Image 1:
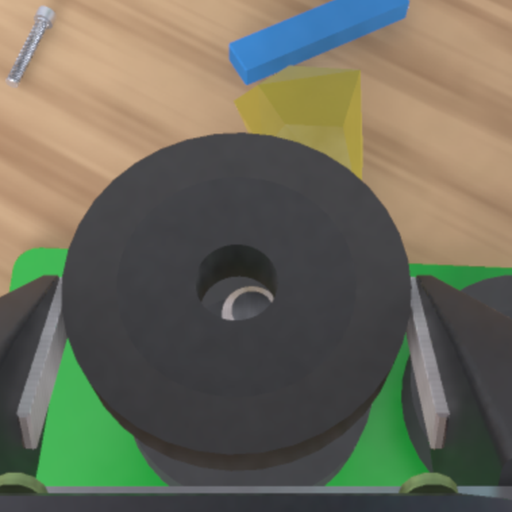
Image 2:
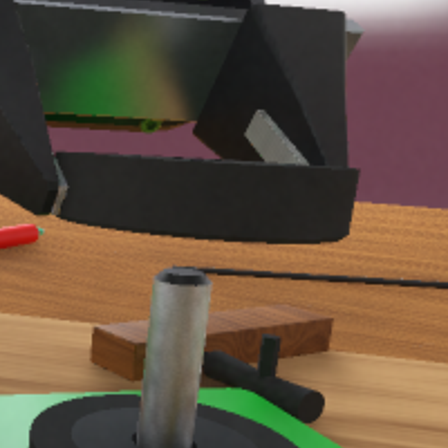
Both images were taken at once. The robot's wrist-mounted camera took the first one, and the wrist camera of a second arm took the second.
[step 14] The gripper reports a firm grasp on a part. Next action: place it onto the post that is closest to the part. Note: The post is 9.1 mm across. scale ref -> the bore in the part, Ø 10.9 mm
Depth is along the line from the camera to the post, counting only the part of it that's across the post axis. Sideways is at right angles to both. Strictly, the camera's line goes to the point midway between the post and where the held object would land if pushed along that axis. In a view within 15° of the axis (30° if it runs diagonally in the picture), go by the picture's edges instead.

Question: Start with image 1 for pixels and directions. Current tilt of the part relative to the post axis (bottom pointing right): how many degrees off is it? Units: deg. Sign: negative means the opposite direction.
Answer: 2
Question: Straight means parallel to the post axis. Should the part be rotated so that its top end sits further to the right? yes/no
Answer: yes
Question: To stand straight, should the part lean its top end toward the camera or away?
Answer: away
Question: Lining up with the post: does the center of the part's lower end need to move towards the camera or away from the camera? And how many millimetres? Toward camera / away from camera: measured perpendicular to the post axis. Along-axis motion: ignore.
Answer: 3.5 mm away
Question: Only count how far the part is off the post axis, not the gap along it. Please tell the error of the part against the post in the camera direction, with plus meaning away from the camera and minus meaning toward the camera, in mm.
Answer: -3.5 mm
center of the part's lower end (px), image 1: (238, 311)
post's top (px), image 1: (252, 310)
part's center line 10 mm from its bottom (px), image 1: (236, 283)
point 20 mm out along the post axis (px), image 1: (256, 249)
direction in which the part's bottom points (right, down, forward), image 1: [0.00, 0.38, 0.93]
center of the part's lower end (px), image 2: (189, 224)
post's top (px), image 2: (183, 271)
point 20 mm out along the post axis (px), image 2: (197, 146)
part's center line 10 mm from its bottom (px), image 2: (197, 162)
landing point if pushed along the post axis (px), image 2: (184, 267)
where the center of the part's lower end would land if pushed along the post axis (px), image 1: (237, 330)
